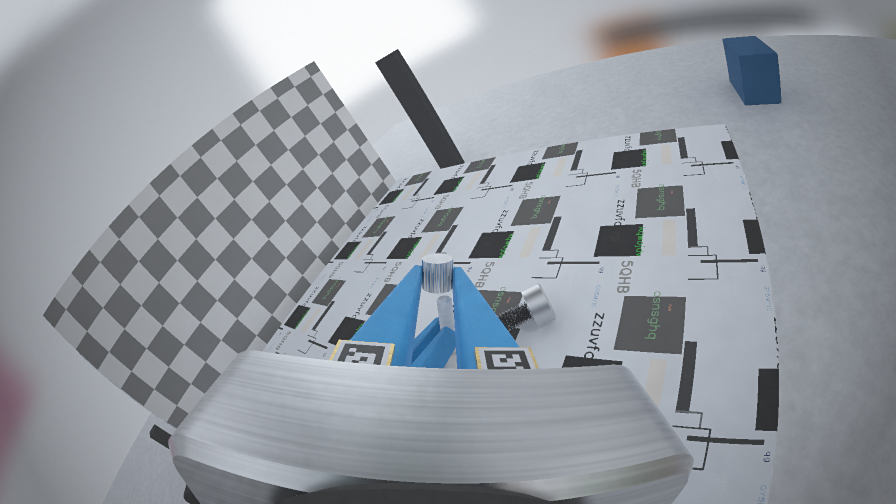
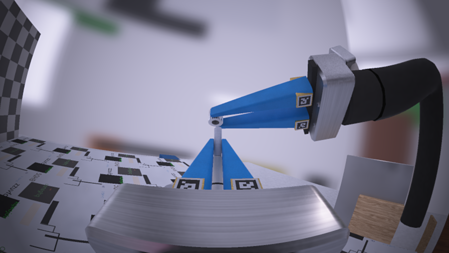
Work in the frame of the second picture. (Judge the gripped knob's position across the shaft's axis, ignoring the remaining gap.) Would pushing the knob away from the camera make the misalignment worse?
No

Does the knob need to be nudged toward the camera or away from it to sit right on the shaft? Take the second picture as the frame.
Away from it

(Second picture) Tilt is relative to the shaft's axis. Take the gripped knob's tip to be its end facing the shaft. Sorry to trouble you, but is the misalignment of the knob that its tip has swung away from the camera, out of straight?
No

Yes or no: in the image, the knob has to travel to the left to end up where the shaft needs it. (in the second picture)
No

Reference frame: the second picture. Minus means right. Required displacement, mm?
-3.1 mm

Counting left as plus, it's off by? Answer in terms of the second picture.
3.1 mm
